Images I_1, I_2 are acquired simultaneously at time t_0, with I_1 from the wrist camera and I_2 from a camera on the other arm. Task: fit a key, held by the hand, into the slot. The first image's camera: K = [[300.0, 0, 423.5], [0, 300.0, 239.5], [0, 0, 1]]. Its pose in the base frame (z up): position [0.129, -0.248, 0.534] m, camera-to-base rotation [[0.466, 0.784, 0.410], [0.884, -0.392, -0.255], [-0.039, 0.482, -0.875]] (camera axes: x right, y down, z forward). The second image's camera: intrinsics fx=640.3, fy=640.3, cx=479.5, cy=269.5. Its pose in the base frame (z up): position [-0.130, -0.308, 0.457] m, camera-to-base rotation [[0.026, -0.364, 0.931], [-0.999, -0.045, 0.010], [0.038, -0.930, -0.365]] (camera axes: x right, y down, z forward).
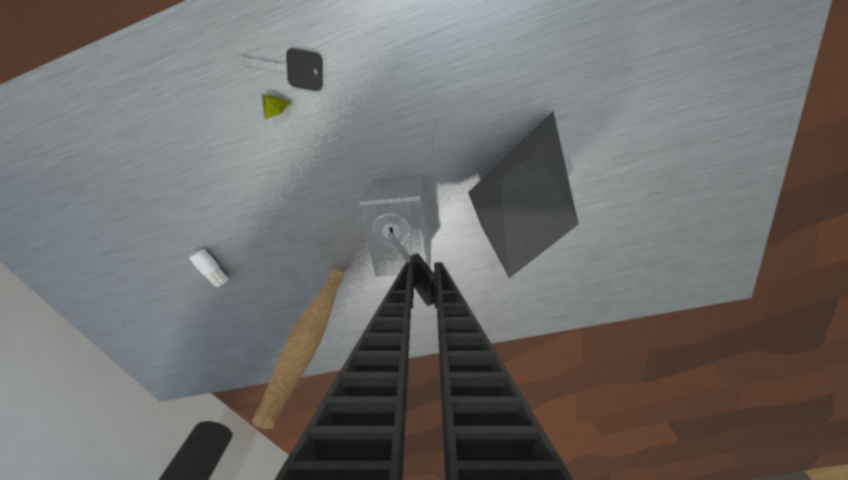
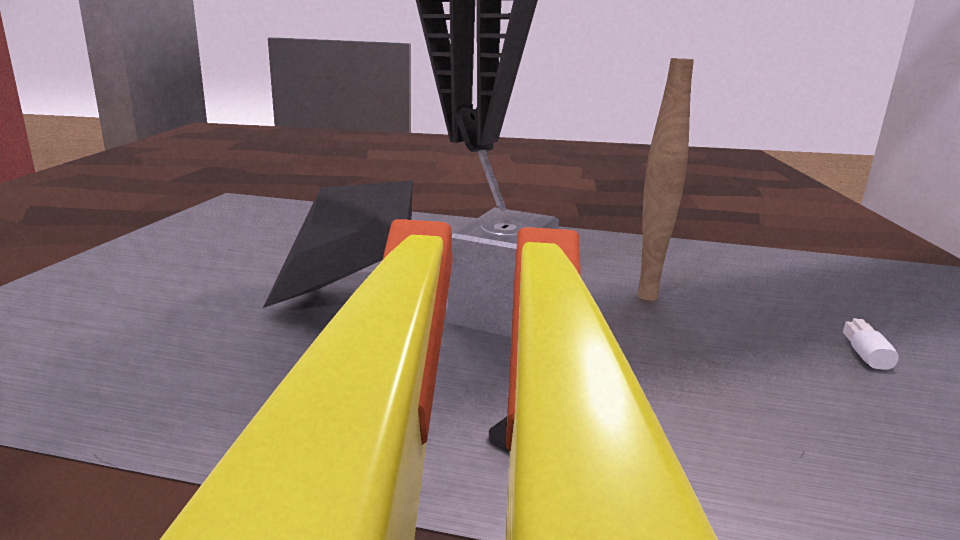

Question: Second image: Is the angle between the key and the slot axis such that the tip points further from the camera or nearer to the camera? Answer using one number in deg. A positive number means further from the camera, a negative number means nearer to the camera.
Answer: -23.0
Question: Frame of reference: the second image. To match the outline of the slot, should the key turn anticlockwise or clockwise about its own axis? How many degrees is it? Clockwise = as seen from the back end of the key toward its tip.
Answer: Unclear from this view: somewhere between 2.0 deg clockwise and 25.0 deg anticlockwise. A closer look or another angle would help.
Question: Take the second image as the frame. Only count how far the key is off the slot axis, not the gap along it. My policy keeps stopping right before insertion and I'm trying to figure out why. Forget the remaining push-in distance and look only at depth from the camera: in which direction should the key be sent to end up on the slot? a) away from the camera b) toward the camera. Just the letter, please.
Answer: a
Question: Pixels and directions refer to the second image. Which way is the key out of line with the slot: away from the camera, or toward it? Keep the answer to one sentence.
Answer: It is out of line toward the camera.
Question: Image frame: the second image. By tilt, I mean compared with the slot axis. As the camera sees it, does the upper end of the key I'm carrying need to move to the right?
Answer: Yes
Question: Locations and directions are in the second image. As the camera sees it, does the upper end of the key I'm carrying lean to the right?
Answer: No
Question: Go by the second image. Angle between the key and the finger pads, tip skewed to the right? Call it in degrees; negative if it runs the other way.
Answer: 28.3
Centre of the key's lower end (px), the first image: (389, 234)
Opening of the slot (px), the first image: (391, 231)
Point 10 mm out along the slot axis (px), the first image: (389, 238)
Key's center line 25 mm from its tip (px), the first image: (406, 257)
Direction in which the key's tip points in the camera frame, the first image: [-0.47, -0.55, 0.69]
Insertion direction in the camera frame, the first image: [0.04, -0.48, 0.88]
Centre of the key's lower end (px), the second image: (503, 210)
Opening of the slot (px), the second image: (505, 226)
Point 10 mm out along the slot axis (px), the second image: (506, 208)
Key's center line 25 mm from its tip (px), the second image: (487, 165)
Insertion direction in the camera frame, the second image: [-0.04, 0.93, 0.36]
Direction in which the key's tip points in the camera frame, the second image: [0.34, 0.94, -0.04]
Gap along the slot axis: 9.8 mm
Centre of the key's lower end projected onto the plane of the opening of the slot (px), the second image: (502, 227)
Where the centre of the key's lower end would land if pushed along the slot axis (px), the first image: (391, 228)
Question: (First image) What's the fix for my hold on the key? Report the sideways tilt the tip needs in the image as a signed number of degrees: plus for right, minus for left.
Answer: 32.0°
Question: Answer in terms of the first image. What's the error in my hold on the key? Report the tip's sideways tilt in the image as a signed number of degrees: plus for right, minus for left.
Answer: -32.0°
